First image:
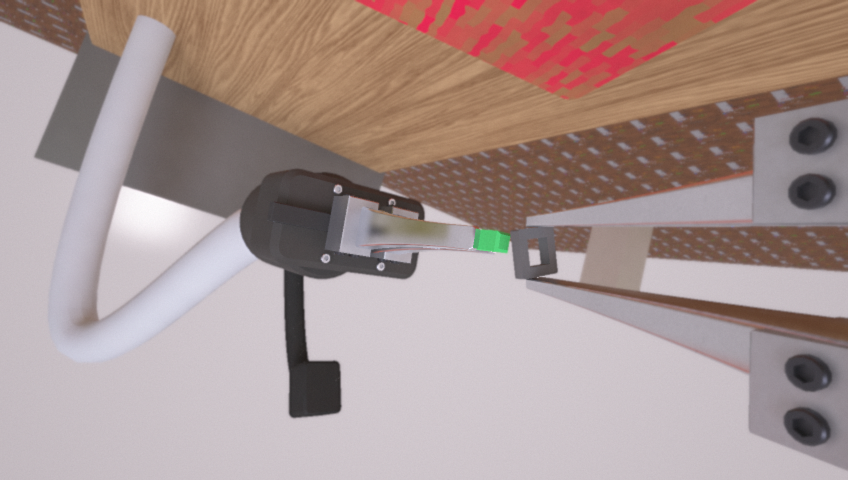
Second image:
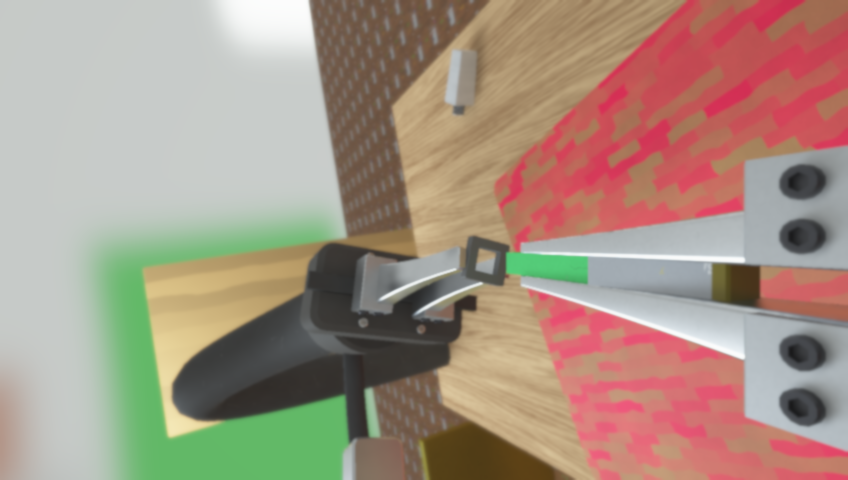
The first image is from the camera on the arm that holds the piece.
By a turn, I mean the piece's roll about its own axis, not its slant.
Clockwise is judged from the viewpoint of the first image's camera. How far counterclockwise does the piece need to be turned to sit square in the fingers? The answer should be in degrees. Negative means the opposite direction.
-4
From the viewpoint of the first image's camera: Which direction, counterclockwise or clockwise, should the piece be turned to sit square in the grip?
Clockwise
